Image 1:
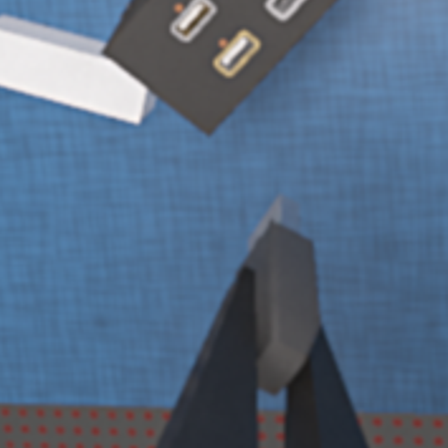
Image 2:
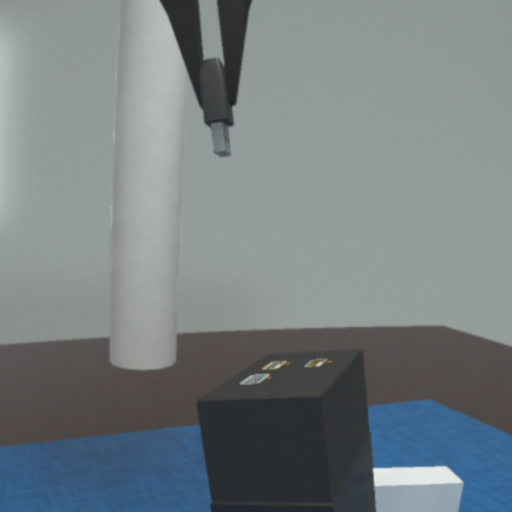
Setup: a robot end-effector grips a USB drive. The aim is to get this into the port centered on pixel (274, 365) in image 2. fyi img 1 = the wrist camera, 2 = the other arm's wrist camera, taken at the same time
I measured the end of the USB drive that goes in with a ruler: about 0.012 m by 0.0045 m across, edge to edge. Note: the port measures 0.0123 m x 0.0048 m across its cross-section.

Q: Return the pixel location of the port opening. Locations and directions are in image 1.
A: [236, 53]
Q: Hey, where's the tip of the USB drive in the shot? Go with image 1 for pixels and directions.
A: [274, 221]
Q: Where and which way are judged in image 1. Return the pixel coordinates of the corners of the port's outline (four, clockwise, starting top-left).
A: [244, 34], [256, 44], [229, 73], [217, 63]
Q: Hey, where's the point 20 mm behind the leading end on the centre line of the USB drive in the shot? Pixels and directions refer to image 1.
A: [274, 287]
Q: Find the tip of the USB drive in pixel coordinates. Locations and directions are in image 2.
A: [222, 154]
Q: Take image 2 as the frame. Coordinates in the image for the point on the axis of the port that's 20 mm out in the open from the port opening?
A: [269, 315]
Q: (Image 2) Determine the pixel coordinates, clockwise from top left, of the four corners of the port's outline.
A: [264, 368], [273, 362], [285, 361], [276, 368]
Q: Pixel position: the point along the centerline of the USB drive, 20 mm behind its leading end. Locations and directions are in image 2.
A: [217, 105]
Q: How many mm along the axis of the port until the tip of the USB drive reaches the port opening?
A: 84.5 mm
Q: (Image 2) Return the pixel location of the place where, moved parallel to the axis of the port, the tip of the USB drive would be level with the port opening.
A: [248, 368]
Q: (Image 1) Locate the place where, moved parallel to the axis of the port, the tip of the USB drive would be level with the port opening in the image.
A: [269, 65]
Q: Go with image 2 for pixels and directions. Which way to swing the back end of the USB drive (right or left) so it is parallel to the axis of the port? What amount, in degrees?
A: 0°
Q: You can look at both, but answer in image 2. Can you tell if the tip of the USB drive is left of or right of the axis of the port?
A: Left
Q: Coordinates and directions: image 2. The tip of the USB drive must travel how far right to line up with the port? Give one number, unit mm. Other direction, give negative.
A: 10.5
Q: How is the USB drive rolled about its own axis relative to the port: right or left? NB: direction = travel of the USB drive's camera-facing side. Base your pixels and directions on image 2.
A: Right
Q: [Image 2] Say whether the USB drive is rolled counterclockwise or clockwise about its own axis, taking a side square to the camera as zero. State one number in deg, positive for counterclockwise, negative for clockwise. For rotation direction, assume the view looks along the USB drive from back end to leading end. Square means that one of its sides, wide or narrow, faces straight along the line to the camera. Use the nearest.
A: -11
